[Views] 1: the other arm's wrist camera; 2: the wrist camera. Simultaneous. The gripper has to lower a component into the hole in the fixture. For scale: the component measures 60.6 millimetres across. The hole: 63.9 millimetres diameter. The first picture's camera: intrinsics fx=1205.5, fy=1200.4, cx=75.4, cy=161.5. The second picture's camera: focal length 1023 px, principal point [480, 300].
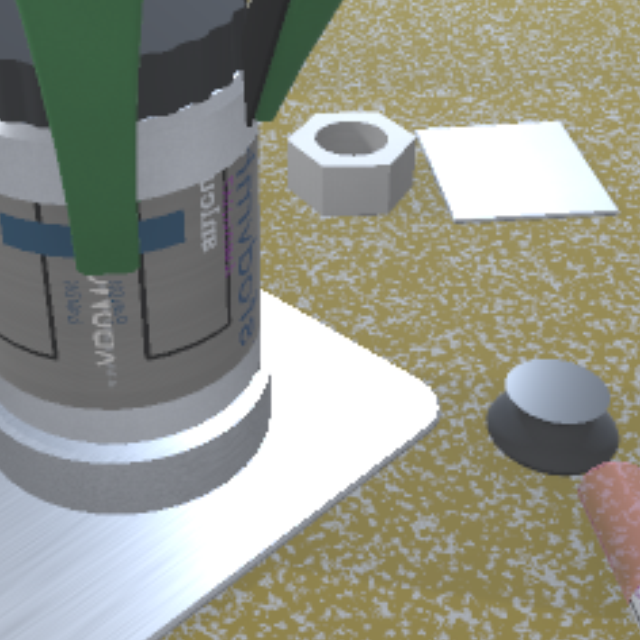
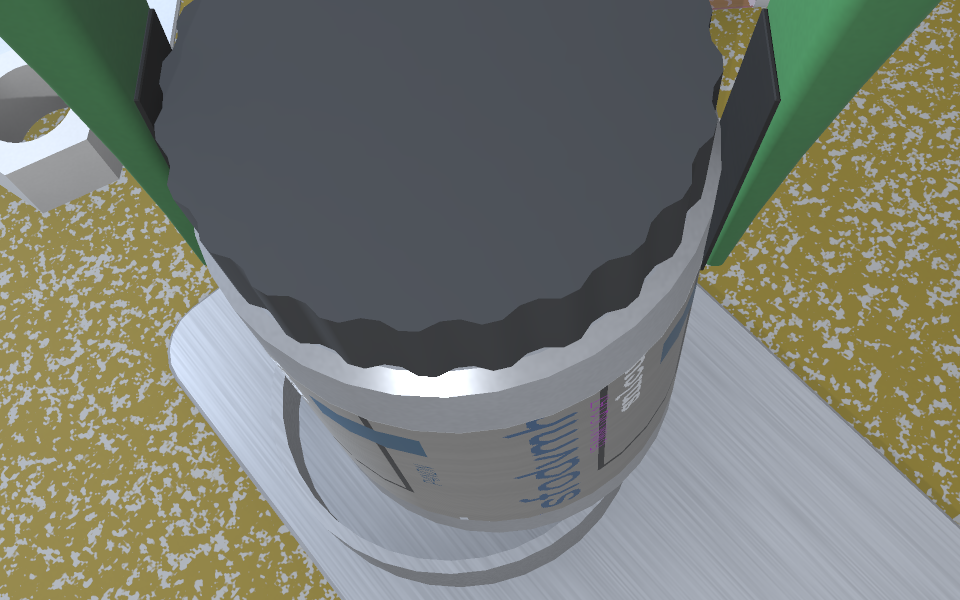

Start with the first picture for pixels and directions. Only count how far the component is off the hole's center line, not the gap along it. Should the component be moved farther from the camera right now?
Yes
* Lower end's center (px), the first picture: [121, 353]
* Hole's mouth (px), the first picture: [120, 356]
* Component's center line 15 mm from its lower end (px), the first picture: [117, 298]
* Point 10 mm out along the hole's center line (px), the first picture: [117, 321]
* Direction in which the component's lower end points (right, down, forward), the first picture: [0.09, 0.86, 0.50]
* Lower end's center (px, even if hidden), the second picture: [498, 361]
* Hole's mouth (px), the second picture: [453, 383]
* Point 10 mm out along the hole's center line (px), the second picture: [446, 364]
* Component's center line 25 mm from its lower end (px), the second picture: [485, 303]
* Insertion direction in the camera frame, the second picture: [0.10, 0.41, 0.91]
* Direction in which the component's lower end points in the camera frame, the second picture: [0.10, 0.41, 0.91]
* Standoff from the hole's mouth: 8.3 mm
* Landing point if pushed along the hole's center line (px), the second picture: [502, 377]
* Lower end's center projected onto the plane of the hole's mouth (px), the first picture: [124, 382]
